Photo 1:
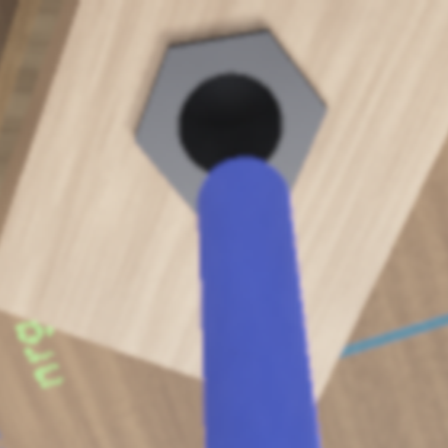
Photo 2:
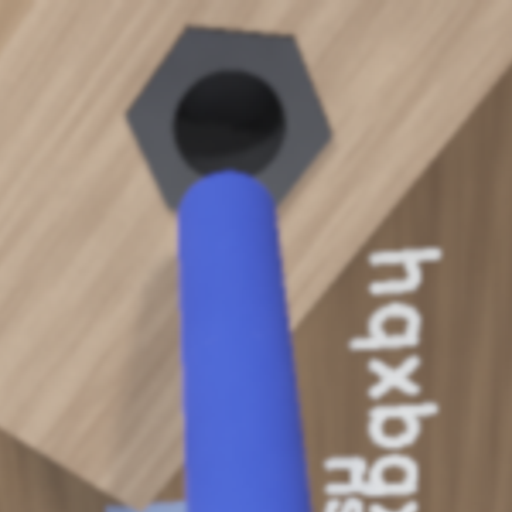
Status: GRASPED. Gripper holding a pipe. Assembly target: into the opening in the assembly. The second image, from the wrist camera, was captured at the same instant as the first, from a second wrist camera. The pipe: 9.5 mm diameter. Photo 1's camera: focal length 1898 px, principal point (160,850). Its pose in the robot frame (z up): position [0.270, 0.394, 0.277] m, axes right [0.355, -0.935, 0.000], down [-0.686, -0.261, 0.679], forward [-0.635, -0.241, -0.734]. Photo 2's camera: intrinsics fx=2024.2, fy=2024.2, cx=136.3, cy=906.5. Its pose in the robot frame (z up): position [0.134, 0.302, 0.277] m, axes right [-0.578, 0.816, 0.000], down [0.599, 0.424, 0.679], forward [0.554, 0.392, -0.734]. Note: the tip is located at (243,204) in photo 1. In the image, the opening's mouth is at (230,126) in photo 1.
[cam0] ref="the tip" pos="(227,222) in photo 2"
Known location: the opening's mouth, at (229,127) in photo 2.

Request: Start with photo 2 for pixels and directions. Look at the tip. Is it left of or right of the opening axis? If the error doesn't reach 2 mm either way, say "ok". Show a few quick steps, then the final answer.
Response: Tip at (227,222), opening at (229,127)
Gap along the axis ≈ 21.6 mm
Pushed straight in, it lands at (220,131)
Its miss has a component of 9.3 px left
Scale that way ≈ 9.77 px/mm
Offset = 9.3 / 9.77 = 1.0 mm
=> ok
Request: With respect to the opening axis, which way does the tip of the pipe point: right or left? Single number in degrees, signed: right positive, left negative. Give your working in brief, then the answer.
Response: Tip at (227,222)
30 mm back along its center line: (239,376)
If it were straight, that would be at (239,375)
The difference has a component of 0.2 px left
At about 11.93 px/mm, that's 0.2 / 11.93 = 0.0 mm
Its rear end leans asin(0.0 / 30) = 0° that way
=> 0
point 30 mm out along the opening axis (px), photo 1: (238,248)
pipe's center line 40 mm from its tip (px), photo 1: (258,404)
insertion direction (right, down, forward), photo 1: [0.00, -0.68, 0.73]
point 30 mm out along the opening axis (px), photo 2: (240,256)
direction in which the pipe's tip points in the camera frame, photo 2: [0.00, -0.68, 0.73]
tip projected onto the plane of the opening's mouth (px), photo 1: (237,120)
